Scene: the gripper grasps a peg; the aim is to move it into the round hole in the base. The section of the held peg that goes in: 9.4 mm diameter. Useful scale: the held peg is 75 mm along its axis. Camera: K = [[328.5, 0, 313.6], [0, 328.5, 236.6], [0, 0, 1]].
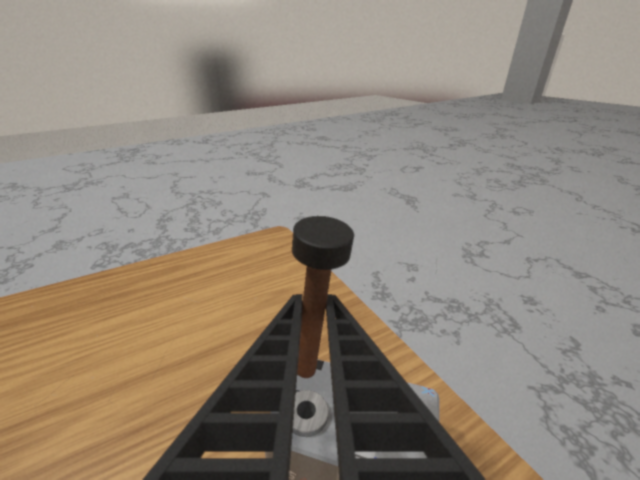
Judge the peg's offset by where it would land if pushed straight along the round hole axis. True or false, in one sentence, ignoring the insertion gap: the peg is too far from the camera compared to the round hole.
True, it is too far from the camera.

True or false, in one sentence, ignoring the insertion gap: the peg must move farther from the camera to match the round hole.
False, it must not move farther from the camera.

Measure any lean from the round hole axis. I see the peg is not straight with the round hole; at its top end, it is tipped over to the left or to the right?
It is tipped to the right.

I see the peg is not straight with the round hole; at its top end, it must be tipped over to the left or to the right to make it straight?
It must be tipped to the left.
